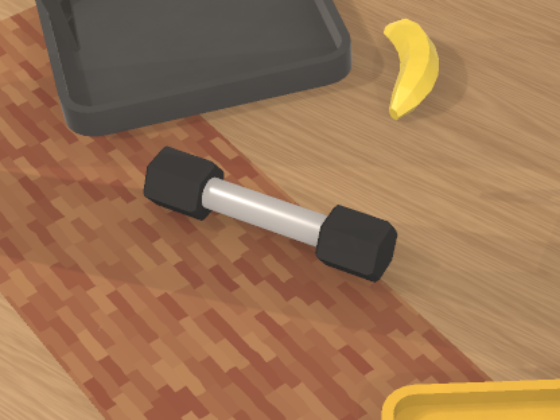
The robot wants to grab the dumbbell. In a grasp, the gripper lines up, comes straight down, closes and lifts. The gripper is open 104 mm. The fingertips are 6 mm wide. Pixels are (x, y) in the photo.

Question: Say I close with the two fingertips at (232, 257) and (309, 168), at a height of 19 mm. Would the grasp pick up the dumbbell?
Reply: Yes.
